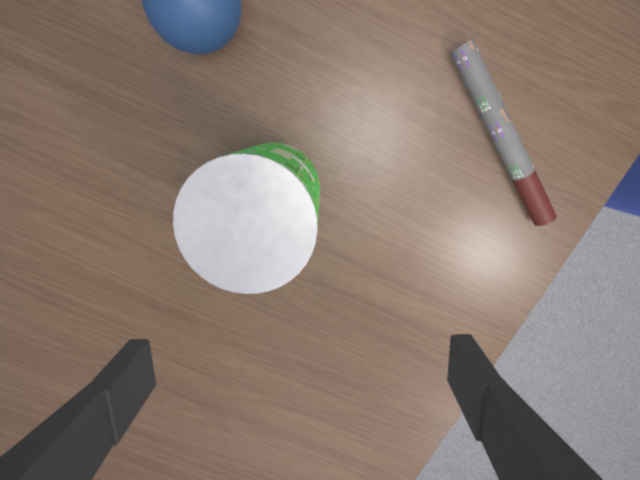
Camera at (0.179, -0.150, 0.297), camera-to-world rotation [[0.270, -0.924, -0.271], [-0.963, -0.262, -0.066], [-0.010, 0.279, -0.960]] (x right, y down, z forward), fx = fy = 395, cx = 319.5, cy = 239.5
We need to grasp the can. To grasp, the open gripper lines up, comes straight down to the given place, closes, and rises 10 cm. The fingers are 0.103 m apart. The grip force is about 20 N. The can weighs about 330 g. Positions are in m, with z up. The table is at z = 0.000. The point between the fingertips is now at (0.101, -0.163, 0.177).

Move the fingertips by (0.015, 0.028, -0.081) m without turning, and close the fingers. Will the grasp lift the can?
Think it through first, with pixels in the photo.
Open fingertips: (168, 238) and (361, 234)
Their height above the table: 0.096 m
Way in: clear.
The fingers overlap it by 0.026 m from their tips.
Width at the pads: 0.065 m
Once gripped, the pads press on it about 5° from head-on.
Weight: about 330 g
Center of mass: (264, 202), 0.012 m horizontally from the middle of where it's gripped
The pads can hold that.
Answer: Yes
